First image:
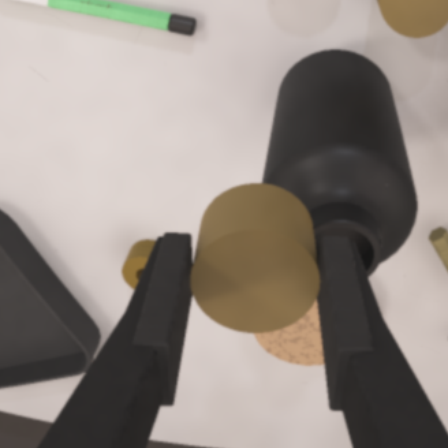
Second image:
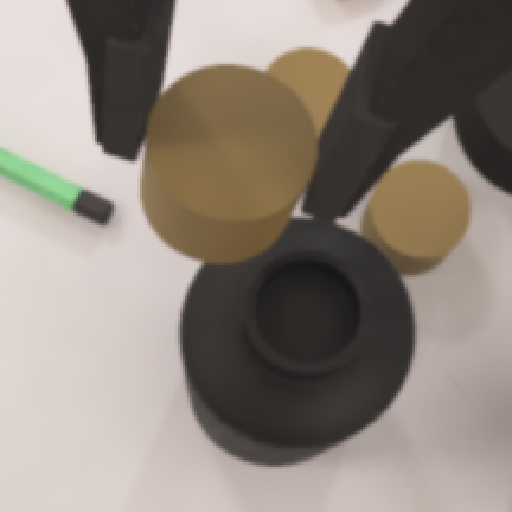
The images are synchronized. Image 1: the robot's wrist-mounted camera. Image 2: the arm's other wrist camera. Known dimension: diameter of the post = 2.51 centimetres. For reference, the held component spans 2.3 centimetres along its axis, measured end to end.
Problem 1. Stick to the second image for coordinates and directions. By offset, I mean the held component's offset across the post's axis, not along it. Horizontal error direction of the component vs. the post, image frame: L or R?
L
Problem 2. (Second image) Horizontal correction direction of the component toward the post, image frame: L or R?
R
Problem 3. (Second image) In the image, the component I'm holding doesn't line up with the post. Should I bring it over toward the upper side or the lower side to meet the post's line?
lower
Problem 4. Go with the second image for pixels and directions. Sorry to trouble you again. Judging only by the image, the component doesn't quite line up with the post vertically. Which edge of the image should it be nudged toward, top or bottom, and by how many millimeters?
Bottom, 21.2 mm
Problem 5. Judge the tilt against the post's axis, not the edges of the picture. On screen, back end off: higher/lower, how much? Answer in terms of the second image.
Higher, 4°
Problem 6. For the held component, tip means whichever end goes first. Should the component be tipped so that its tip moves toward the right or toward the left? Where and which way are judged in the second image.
Its tip should move toward the right.
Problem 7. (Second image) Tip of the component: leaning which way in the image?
Left
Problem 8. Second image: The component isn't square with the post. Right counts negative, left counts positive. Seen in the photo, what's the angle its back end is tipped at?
-7°
